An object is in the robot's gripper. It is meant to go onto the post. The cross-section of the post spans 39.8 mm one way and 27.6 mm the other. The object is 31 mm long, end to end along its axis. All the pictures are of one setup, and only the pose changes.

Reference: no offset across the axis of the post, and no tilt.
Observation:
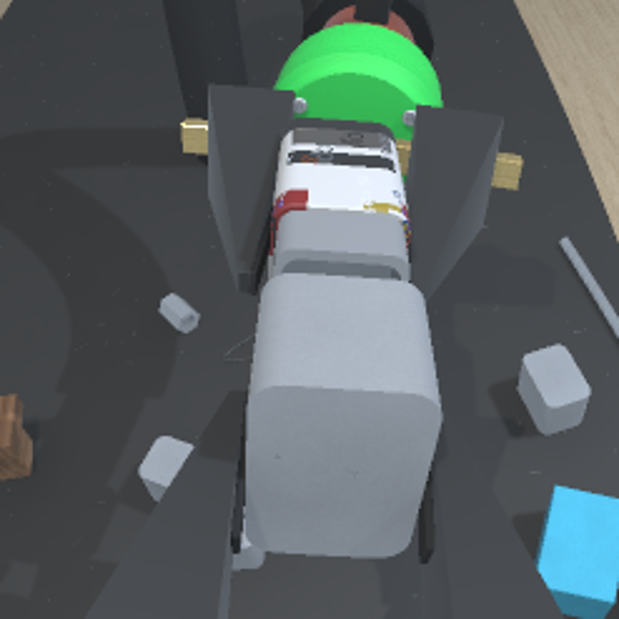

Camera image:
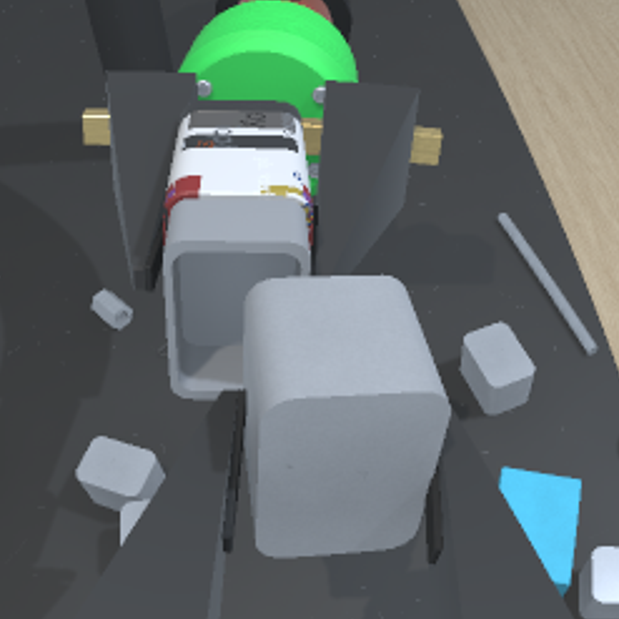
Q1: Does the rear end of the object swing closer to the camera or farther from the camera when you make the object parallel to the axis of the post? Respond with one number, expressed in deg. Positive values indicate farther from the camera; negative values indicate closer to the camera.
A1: -1
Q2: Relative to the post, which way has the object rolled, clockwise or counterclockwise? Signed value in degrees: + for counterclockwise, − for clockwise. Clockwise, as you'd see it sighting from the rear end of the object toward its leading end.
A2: 0
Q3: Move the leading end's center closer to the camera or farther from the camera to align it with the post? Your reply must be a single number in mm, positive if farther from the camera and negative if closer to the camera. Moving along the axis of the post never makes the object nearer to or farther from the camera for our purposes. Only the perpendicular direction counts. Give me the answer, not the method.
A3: -8
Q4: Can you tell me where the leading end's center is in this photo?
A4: (320, 363)
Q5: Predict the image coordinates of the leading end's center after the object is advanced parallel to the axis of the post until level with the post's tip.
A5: (319, 354)
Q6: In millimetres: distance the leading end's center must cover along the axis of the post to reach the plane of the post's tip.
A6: 3 mm

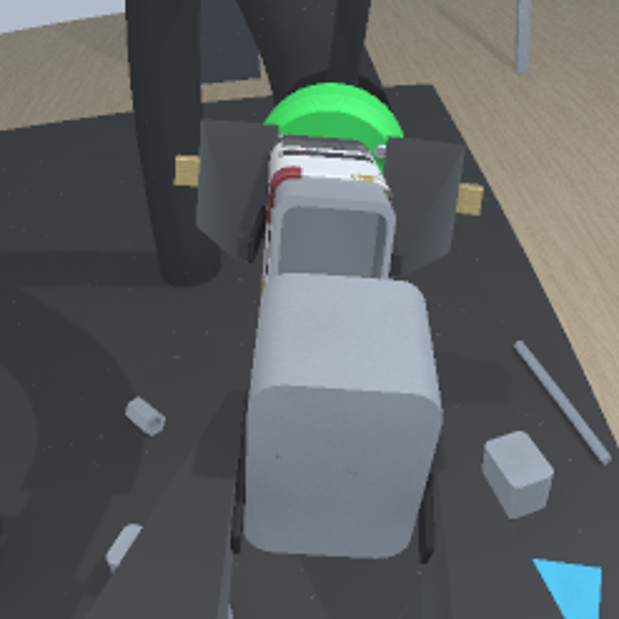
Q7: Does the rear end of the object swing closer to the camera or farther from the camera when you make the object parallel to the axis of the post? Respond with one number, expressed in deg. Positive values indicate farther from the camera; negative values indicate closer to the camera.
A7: -12
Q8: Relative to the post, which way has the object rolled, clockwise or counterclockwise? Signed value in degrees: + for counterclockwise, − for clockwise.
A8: 1
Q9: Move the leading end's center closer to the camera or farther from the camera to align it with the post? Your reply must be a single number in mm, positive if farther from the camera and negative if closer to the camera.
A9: -6
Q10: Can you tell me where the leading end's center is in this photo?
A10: (335, 364)
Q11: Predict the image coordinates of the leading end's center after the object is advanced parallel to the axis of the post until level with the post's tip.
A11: (327, 305)
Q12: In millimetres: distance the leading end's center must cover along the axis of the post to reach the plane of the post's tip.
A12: 30 mm

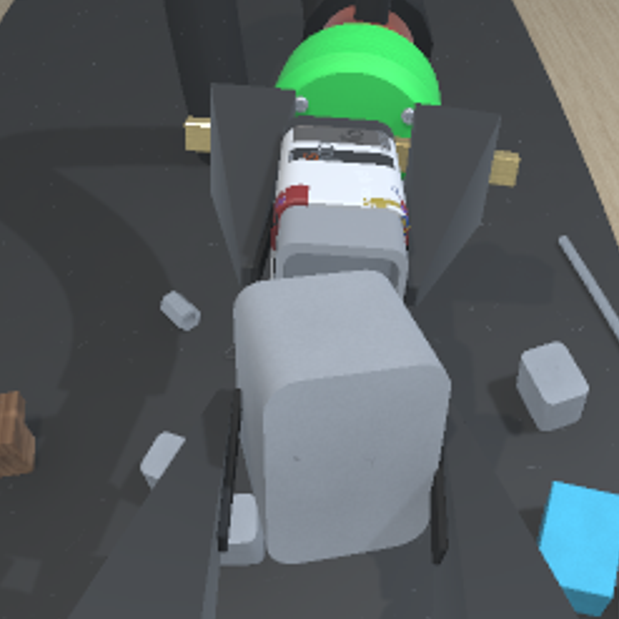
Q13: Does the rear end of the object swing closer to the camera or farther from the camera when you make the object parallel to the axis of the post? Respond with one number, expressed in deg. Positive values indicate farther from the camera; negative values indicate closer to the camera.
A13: 4
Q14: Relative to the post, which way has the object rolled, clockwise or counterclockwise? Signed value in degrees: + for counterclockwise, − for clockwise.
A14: 3
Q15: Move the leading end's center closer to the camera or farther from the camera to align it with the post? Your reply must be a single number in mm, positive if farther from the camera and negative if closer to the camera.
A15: 1
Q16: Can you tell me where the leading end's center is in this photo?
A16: (312, 368)
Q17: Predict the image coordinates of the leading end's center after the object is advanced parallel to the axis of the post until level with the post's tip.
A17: (314, 321)
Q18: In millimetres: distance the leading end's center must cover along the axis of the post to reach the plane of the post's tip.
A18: 16 mm

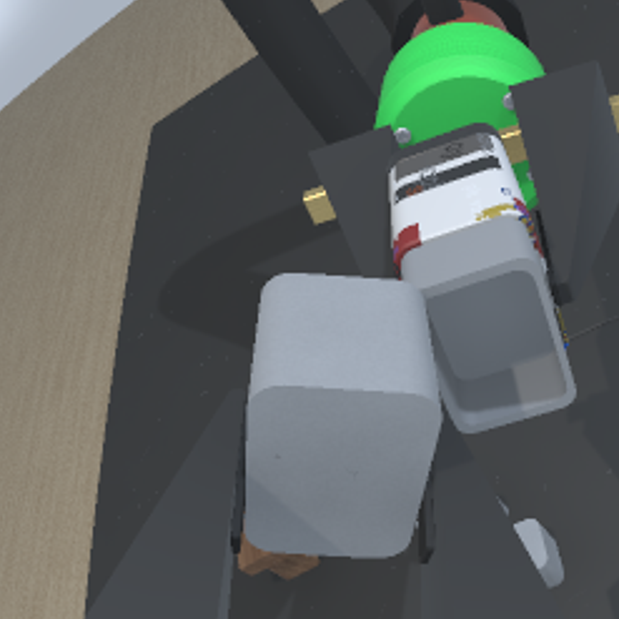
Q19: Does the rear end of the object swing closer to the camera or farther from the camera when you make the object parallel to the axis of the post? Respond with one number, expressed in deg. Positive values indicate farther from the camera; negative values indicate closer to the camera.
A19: -2
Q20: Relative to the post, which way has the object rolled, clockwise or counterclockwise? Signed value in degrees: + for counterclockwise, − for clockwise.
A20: -28
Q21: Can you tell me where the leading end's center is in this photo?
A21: (335, 364)
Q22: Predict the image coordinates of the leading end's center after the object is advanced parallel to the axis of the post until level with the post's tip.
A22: (336, 361)
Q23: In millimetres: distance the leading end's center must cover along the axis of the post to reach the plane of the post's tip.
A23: 1 mm

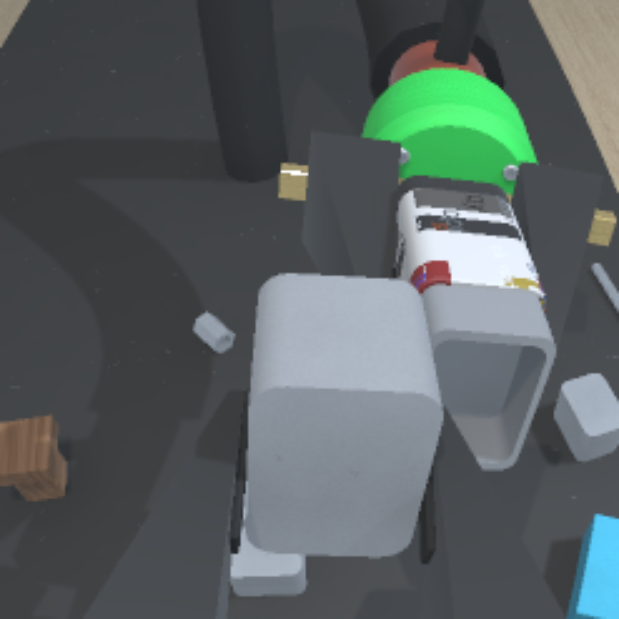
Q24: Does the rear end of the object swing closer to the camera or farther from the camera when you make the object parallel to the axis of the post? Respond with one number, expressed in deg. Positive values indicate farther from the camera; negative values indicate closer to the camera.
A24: 0
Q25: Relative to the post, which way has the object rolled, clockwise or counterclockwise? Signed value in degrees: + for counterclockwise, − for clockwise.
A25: 1
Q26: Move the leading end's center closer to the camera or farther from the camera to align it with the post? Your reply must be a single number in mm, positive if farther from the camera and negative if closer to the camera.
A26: 17
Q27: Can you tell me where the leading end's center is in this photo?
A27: (333, 364)
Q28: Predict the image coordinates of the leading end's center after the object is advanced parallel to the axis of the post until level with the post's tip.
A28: (333, 360)
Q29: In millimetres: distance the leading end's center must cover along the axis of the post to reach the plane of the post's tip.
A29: 1 mm

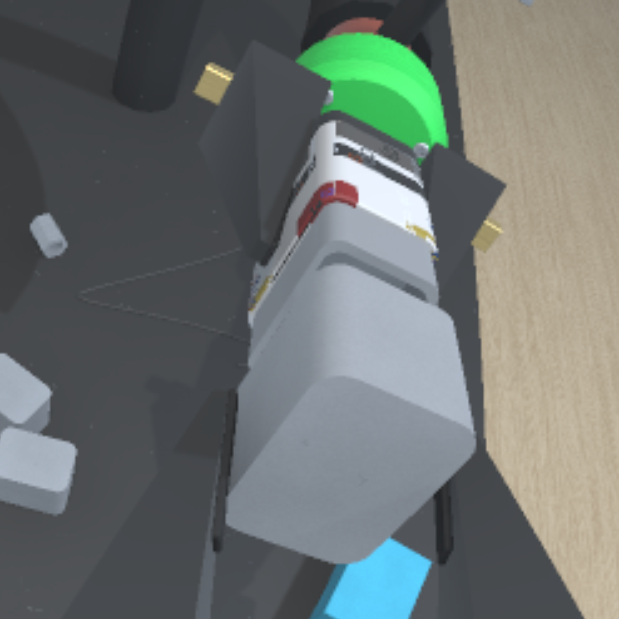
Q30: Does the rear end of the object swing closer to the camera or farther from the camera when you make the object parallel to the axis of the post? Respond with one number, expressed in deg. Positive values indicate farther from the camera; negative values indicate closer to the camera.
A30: 0
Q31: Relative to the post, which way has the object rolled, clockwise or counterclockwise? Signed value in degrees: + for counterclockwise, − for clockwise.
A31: 0
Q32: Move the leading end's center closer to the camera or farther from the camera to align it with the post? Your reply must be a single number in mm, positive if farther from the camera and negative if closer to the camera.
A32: 0
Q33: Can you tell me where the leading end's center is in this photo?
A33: (341, 365)
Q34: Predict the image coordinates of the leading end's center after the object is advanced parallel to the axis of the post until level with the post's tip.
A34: (340, 333)
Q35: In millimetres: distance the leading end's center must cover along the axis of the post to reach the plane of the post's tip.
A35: 11 mm

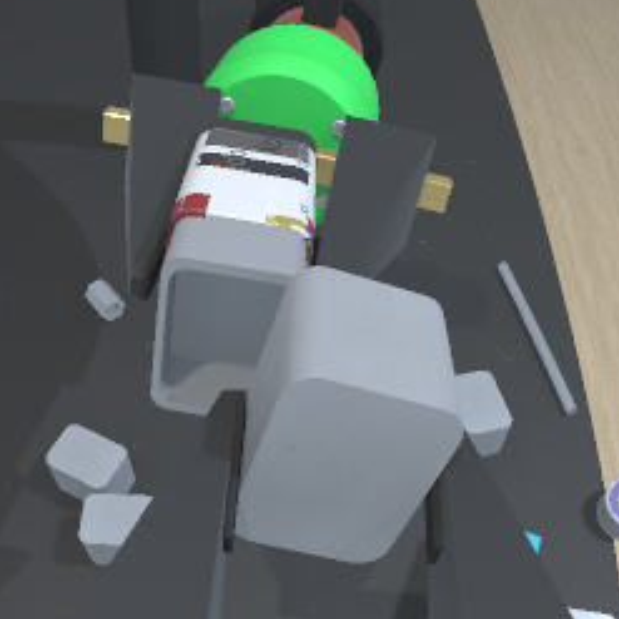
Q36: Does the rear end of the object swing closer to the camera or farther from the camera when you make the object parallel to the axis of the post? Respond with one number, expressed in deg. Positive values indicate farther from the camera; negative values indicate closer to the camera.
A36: 0
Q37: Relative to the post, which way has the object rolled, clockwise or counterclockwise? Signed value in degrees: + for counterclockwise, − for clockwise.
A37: -7
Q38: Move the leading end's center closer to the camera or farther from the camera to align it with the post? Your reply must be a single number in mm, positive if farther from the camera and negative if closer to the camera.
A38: -1
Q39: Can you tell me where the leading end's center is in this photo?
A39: (338, 365)
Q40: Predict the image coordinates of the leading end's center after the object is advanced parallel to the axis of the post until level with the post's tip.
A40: (338, 361)
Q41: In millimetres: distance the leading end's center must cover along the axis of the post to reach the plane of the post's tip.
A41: 1 mm
